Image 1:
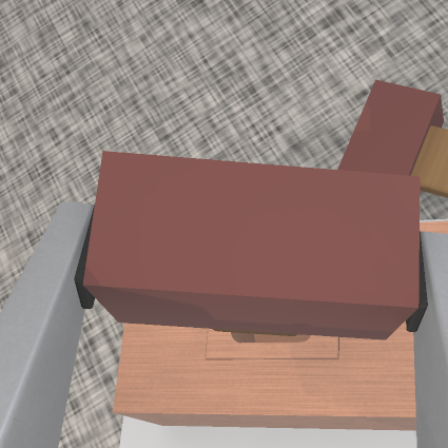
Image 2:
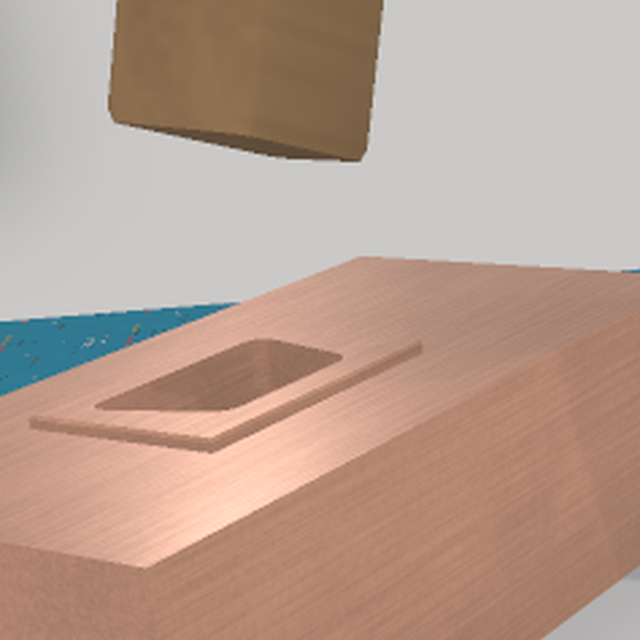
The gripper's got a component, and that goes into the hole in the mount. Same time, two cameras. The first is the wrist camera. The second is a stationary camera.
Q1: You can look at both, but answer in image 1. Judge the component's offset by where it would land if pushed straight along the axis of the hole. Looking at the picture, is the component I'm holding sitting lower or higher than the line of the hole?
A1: lower
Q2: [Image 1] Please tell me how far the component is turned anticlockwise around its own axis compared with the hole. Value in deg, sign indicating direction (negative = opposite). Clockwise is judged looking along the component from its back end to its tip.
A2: -1
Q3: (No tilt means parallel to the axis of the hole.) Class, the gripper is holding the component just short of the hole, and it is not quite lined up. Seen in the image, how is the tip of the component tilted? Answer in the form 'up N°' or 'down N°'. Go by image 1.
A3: up 3°
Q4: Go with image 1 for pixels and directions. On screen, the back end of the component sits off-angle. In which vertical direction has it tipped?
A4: Down
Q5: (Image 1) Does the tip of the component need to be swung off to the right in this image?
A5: Yes.
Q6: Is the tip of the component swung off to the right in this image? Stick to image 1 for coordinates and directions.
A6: No.
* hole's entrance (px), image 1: (272, 313)
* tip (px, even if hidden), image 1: (257, 301)
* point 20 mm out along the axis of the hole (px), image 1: (251, 293)
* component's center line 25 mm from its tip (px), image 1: (258, 275)
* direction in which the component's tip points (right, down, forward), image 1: [-0.08, 0.28, 0.96]
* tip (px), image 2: (250, 144)
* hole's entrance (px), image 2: (232, 376)
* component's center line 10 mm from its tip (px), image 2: (260, 52)
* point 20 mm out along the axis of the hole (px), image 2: (208, 205)
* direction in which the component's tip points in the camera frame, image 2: [-0.12, 0.98, 0.17]
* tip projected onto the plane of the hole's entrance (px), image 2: (279, 370)
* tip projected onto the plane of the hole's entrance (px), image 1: (284, 325)
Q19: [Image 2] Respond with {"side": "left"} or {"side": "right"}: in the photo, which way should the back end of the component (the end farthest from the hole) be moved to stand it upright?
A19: {"side": "left"}
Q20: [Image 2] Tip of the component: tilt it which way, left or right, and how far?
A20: 14° to the right
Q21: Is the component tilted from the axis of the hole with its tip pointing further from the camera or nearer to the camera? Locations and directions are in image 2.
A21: nearer
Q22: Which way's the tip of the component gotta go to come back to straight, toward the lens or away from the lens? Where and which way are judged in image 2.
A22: Away
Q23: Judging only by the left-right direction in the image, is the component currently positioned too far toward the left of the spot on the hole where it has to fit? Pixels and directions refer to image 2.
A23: No
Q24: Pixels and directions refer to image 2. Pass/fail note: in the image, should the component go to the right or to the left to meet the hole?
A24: To the left
